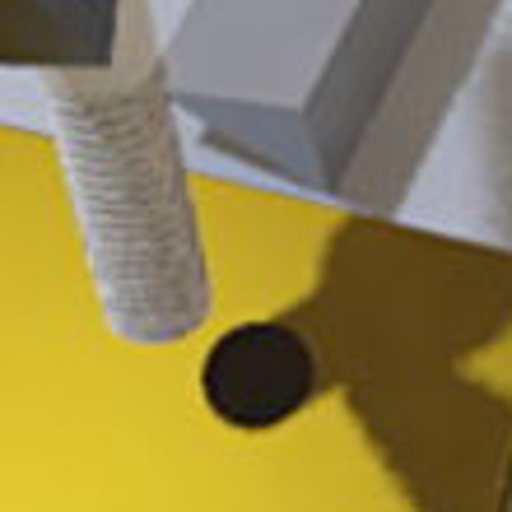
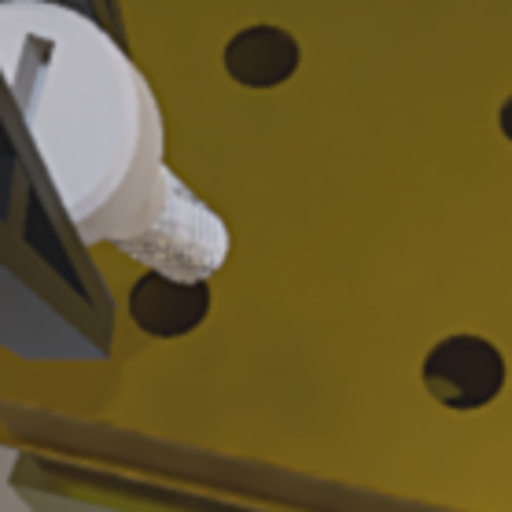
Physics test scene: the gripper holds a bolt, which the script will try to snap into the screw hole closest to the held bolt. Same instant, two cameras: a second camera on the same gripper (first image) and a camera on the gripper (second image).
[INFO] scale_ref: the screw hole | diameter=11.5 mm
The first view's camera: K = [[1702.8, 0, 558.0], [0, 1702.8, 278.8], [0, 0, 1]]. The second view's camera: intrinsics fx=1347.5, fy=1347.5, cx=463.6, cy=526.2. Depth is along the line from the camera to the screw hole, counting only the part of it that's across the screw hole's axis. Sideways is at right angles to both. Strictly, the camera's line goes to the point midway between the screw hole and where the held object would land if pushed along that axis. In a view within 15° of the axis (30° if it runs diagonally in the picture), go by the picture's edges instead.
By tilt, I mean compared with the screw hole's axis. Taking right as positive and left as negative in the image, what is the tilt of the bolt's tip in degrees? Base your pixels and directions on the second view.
9°
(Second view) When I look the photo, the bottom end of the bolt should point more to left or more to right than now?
left
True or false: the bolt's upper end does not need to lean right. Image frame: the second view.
false
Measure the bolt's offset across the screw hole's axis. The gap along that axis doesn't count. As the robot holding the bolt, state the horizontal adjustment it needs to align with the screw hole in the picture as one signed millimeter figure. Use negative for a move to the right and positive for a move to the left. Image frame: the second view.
+5.1 mm
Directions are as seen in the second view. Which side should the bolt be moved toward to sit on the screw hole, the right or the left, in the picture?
left
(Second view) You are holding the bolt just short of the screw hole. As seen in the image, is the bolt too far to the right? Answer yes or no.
Yes
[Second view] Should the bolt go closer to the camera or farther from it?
Farther
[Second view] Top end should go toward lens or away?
away
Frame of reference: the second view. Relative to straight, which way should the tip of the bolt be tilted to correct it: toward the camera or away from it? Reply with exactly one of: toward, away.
toward
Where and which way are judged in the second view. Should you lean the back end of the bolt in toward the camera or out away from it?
away
